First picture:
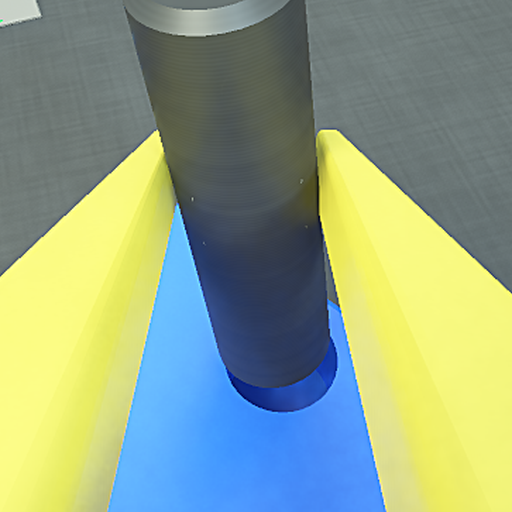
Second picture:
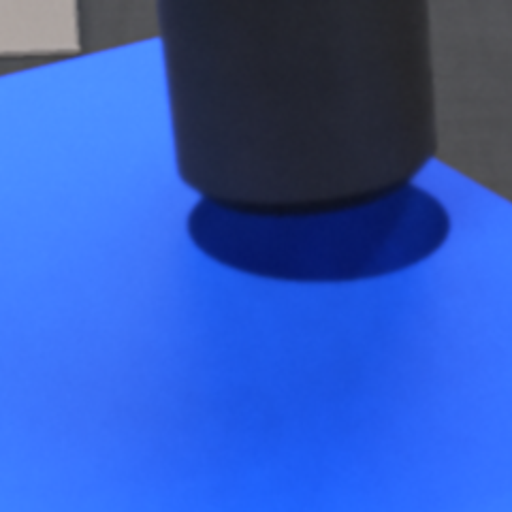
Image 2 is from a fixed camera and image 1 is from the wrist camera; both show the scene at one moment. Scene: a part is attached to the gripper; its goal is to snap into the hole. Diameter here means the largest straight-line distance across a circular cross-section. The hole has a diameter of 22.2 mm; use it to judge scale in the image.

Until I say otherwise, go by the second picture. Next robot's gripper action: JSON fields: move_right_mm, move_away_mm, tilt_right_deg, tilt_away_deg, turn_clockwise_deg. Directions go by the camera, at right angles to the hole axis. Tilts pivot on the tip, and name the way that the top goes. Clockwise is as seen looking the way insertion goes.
{"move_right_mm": 0.8, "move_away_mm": -2.4, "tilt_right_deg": 5, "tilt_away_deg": -5, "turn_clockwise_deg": 0}
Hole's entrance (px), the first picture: (281, 357)
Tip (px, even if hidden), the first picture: (274, 341)
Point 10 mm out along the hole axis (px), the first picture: (282, 333)
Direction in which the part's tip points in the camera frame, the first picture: [0.11, 0.68, 0.73]
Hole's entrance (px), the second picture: (318, 222)
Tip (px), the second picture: (308, 177)
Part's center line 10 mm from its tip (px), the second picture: (297, 61)
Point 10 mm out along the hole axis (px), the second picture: (319, 109)
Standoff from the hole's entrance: 2.9 mm
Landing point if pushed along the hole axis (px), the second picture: (308, 209)
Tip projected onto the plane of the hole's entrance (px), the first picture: (273, 348)
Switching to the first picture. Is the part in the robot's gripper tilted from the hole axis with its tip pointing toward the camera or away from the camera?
Toward
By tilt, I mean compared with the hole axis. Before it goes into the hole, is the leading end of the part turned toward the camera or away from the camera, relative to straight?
toward
